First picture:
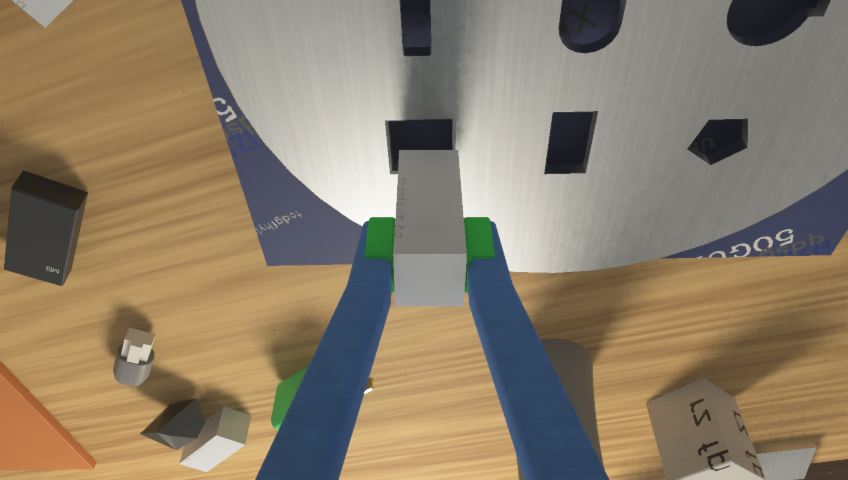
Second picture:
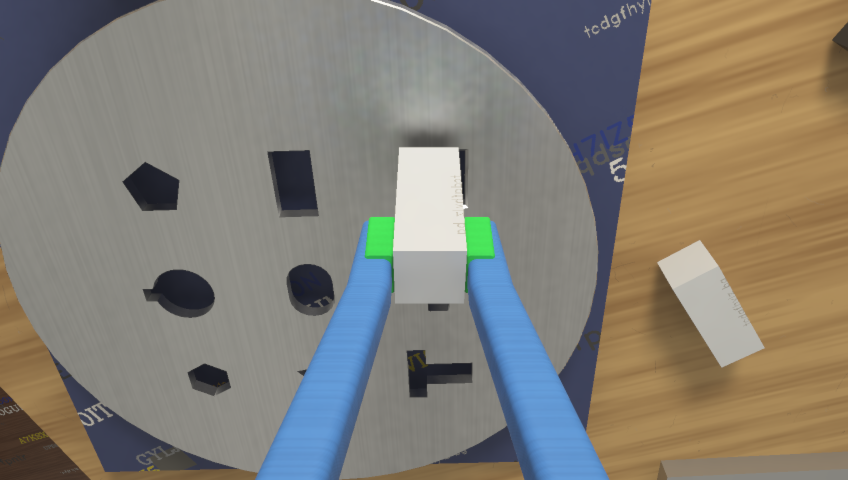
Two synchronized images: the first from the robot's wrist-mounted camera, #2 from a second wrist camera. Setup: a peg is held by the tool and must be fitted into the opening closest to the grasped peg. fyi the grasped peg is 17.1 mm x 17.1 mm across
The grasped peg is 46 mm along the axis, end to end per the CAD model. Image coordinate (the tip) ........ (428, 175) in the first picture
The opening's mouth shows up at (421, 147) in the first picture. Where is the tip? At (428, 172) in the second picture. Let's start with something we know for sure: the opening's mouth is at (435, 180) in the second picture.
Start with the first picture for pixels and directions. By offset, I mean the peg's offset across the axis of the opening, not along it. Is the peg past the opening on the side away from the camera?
Yes
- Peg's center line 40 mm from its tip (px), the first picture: (429, 263)

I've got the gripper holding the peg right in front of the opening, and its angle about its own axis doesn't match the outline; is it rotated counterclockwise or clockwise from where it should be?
It's rotated 2° clockwise from where it should be.

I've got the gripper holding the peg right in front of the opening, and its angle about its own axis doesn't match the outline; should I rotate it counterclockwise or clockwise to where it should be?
Rotate it 2° counterclockwise.
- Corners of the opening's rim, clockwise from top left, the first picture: (387, 122), (453, 120), (453, 171), (392, 172)
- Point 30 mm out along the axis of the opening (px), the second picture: (437, 230)
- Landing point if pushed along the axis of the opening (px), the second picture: (428, 163)
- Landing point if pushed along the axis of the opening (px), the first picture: (428, 162)
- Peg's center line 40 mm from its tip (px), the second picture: (429, 260)
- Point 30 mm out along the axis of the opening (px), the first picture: (420, 217)

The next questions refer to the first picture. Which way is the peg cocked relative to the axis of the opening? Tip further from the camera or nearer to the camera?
Further

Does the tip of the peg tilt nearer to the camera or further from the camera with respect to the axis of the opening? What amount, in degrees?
Further, 7 degrees
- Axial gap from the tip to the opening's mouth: 6.0 mm
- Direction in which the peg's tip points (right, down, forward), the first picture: [0.00, -0.63, 0.78]
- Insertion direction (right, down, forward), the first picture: [0.00, -0.72, 0.69]

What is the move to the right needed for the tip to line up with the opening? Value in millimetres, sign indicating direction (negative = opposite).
-2.2
